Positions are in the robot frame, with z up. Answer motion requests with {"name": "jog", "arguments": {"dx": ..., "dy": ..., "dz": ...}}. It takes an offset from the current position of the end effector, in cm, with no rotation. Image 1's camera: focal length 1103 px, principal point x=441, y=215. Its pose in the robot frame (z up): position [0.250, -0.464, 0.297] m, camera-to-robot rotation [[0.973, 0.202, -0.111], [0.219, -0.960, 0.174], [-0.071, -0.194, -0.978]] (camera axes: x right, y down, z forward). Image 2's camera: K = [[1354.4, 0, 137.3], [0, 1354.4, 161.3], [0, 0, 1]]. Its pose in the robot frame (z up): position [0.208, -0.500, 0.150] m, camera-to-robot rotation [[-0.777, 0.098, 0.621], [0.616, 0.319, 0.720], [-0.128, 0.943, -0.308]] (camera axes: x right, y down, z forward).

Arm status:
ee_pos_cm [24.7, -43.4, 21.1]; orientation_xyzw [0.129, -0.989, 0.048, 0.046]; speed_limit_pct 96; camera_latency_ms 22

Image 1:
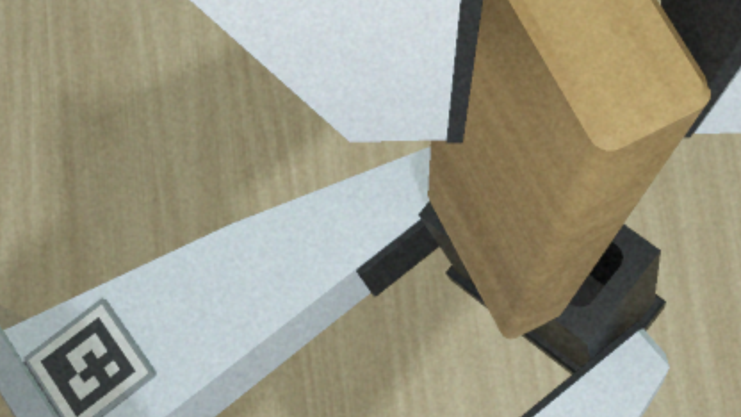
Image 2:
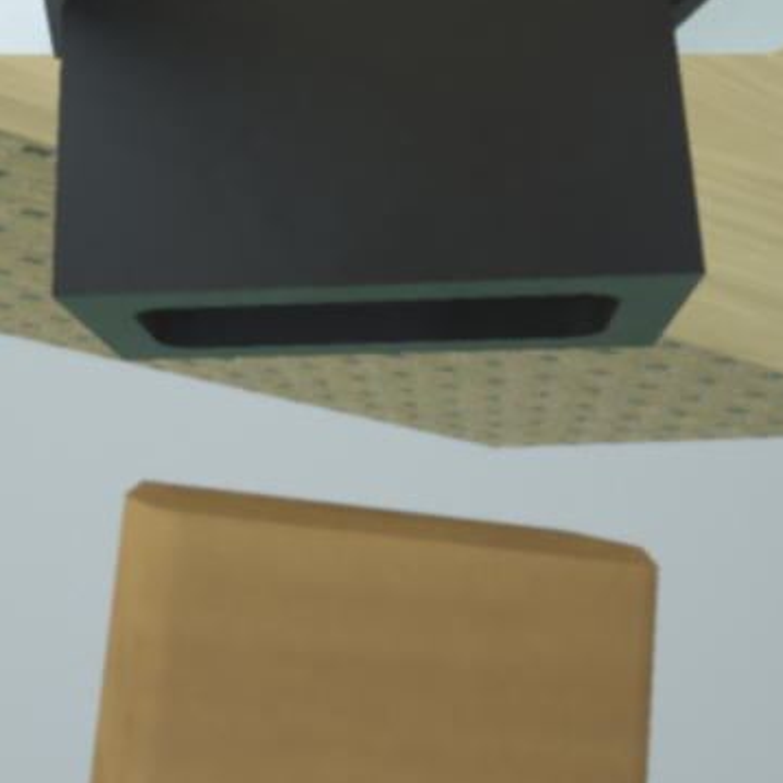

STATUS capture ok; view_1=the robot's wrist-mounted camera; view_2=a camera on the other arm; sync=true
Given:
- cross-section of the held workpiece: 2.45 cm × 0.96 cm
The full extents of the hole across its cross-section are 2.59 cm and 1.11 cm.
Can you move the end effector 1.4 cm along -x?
{"name": "jog", "arguments": {"dx": -1.4, "dy": 0.0, "dz": 0.0}}

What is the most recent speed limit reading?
96%

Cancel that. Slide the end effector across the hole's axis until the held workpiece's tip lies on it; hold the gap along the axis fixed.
{"name": "jog", "arguments": {"dx": 0.4, "dy": 0.6, "dz": 0.0}}
